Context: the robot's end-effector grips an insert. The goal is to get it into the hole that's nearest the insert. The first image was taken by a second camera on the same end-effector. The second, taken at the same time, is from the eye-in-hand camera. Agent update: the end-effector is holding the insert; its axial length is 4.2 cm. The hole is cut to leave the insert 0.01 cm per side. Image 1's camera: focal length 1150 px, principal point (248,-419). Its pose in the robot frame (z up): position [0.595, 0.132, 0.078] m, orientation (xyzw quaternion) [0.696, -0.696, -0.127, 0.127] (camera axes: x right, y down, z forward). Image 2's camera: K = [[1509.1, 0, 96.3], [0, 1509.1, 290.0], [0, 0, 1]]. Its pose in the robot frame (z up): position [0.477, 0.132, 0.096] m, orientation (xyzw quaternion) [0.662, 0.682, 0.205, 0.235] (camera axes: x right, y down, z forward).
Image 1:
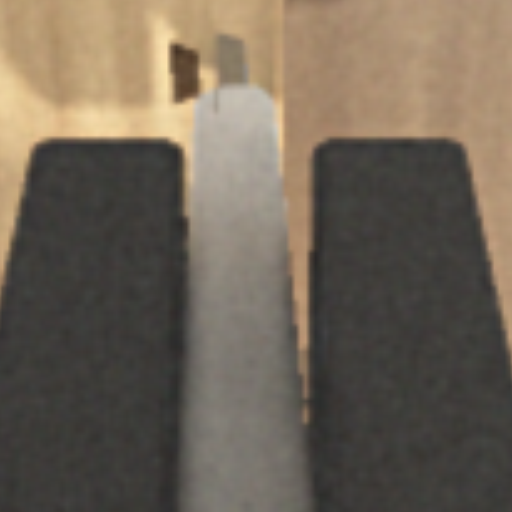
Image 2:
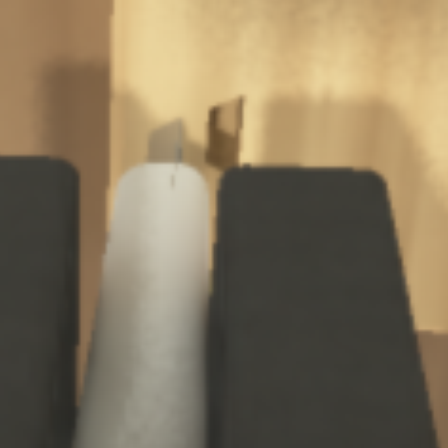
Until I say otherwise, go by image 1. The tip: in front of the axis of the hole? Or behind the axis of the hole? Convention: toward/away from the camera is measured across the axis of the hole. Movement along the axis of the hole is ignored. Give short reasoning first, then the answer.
Image 1: tip at (233,60), hole at (185,74)
Image 2: tip at (166,156), hole at (224,137)
Let g be the gap along the axis, d the offset away from image 1's camera, and s the offset to the right in image 1
s ≈ 3.7 mm
In image 1 it looks -1.1 mm out along the axis: 0.7 g + 0.72 d - 0.02 s = -1.1
In image 2 it looks 1.1 mm out along the axis: 0.51 g - 0.85 d - 0.12 s = 1.1
Solving: g = 0.2 mm, d = -1.7 mm
=> In front

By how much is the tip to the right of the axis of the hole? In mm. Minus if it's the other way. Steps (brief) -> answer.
Tip at (233,60), hole at (185,74)
Gap along the axis ≈ 0.2 mm
Pushed straight in, it lands at (233,58)
Its miss has a component of 47.8 px to the right
Scale that way ≈ 13.06 px/mm
Offset = 47.8 / 13.06 = 3.7 mm
=> 3.7

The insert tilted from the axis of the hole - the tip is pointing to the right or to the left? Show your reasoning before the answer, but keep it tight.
Tip at (233,60)
20 mm back along its center line: (240,303)
If it were straight, that would be at (229,307)
The difference has a component of 10.7 px to the right
At about 16.69 px/mm, that's 10.7 / 16.69 = 0.6 mm
Its tail end leans asin(0.6 / 20) = 2° that way, so its tip points to the left
=> Left

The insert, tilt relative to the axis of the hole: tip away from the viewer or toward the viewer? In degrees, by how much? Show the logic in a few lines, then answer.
If it were straight, the insert would be seen about 44° from end-on
It's seen about 43° from end-on
Its tail end leans 44 - 43 = 1° toward the viewer, so its tip points away from the viewer
=> Away, 1°

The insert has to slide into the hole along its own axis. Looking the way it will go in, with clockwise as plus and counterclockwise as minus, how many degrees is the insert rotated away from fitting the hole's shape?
-6°

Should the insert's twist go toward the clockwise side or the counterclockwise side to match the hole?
clockwise
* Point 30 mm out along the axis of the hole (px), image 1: (155,503)
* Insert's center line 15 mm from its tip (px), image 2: (155,290)
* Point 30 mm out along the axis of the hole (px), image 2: (235,439)
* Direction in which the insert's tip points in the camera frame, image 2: [0.08, -0.60, 0.80]
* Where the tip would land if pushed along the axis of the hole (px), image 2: (166,154)

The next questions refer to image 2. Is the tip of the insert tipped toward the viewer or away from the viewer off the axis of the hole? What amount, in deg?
Toward, 1°
